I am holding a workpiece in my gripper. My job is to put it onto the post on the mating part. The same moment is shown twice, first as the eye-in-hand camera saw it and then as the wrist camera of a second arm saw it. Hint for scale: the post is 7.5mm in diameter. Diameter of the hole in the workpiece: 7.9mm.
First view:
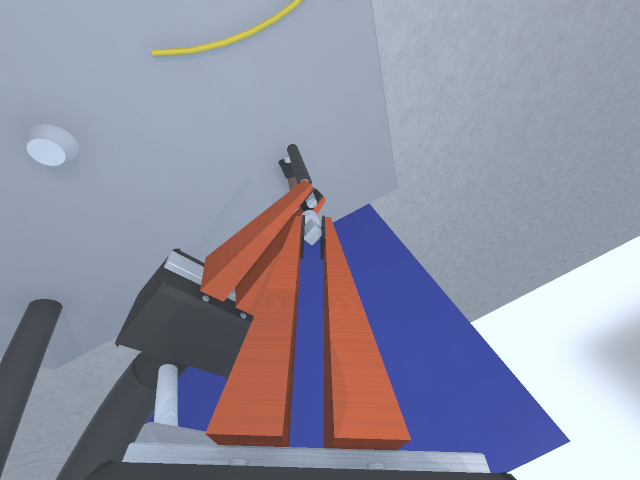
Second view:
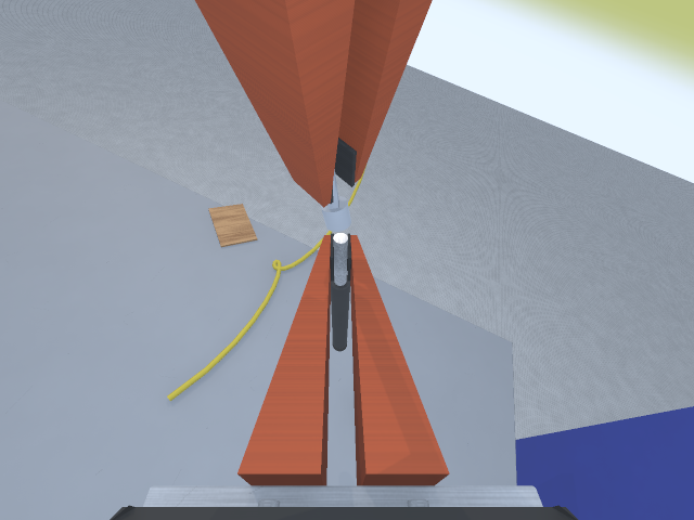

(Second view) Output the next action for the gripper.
Tilt the workpiece's rear end 11° to the right and 5° toward the viewer, pivoting on its leading end. Shift the workpiece 1 mm to the right and 5 mm away from the viewer. Then guide it straight on.
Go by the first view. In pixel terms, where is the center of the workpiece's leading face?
(309, 218)
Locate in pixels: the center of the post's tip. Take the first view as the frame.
(312, 203)
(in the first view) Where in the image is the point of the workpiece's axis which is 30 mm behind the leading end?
(313, 234)
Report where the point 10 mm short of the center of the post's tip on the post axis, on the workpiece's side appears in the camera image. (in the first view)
(314, 209)
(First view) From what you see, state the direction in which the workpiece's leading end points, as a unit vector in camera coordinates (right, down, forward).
[-0.09, -0.38, 0.92]
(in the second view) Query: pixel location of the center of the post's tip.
(340, 238)
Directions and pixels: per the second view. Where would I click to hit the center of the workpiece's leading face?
(338, 223)
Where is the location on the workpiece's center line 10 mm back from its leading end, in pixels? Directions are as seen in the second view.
(334, 206)
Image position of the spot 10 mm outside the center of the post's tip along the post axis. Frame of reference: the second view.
(340, 224)
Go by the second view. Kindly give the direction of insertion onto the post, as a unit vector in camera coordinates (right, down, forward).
[0.00, 0.62, 0.78]
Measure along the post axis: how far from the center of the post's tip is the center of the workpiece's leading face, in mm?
16 mm
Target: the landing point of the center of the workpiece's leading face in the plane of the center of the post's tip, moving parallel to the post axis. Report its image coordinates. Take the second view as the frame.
(338, 245)
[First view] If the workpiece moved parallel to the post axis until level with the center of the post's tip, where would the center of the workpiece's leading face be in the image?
(306, 207)
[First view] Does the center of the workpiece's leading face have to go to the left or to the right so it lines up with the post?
Right
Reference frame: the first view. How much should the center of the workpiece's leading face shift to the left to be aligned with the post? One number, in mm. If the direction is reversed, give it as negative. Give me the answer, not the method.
-5
